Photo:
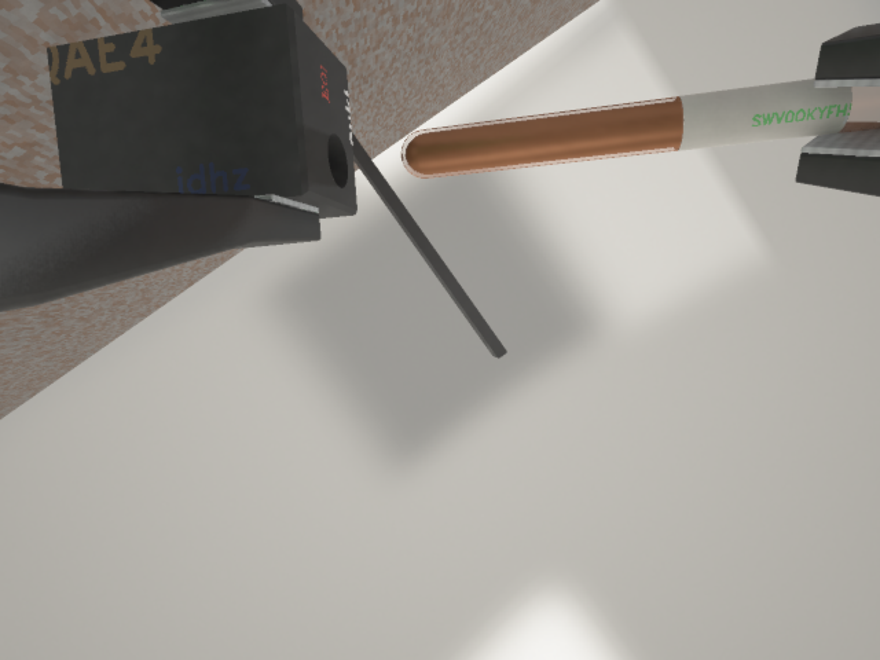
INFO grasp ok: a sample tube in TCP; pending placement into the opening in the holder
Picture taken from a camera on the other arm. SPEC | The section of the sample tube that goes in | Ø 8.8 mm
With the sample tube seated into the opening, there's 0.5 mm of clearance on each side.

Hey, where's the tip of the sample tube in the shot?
[402, 157]
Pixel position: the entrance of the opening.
[338, 161]
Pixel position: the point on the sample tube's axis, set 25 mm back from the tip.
[536, 140]
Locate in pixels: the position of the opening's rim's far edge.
[346, 160]
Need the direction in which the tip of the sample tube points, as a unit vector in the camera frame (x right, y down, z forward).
[-0.98, 0.05, 0.19]
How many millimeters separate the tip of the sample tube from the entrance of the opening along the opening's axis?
11 mm
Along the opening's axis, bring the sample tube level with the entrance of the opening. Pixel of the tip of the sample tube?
[345, 163]
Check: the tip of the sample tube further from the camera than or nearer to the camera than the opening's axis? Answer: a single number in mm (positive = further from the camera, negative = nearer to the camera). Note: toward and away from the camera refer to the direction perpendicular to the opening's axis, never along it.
4
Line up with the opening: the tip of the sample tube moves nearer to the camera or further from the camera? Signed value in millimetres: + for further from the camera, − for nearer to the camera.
-4
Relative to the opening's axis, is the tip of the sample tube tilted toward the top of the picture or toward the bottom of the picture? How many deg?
0°
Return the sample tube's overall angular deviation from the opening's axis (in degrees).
0
